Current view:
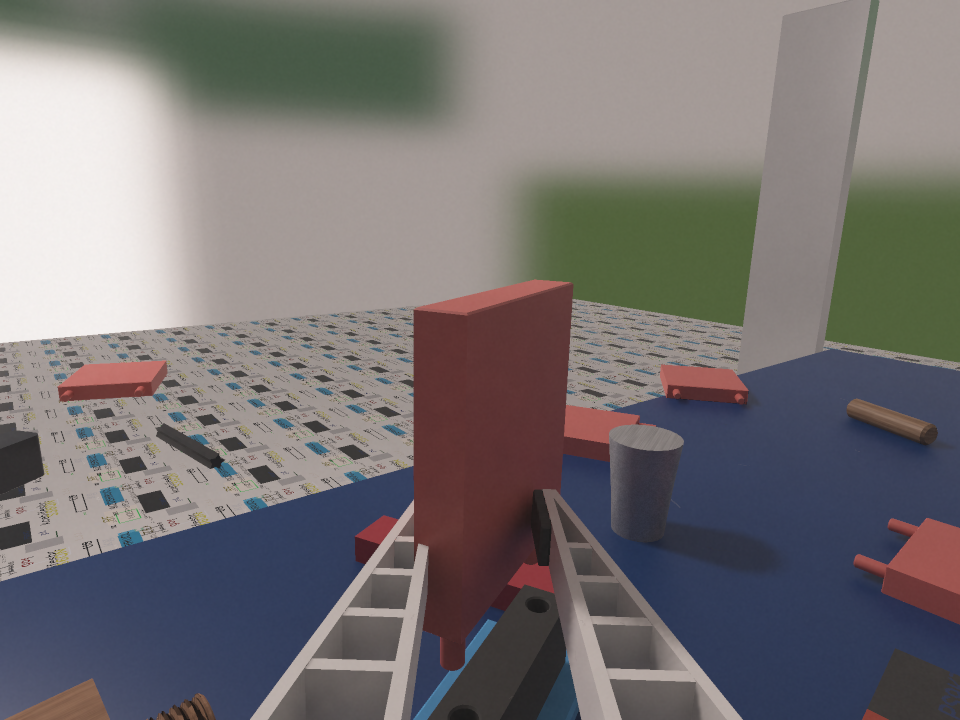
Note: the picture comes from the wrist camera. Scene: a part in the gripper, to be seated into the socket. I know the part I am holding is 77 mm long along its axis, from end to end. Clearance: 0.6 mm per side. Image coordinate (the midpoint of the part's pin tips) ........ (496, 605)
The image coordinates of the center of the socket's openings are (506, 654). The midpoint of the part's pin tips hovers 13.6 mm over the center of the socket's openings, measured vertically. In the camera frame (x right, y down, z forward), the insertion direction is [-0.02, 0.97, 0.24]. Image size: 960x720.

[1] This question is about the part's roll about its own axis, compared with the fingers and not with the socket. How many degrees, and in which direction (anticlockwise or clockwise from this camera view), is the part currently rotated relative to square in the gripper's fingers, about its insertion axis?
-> 27°, clockwise
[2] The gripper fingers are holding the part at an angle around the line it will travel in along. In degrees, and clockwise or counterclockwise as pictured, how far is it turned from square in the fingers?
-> 27 degrees, clockwise
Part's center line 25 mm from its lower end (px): (499, 512)
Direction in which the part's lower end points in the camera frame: [-0.03, 0.97, 0.24]
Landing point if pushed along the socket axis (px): (494, 653)
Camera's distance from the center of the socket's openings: 16.7 cm
